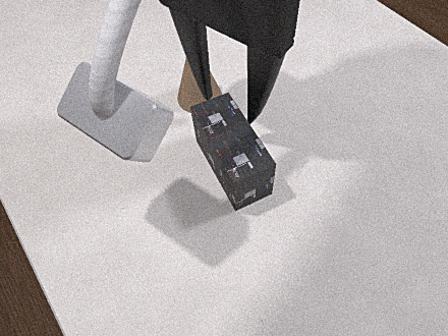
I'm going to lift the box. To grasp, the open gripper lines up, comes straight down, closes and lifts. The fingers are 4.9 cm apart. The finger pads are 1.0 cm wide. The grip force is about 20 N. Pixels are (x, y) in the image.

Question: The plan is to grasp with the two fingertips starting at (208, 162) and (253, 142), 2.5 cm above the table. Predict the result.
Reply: It's held firmly, and lifts cleanly.
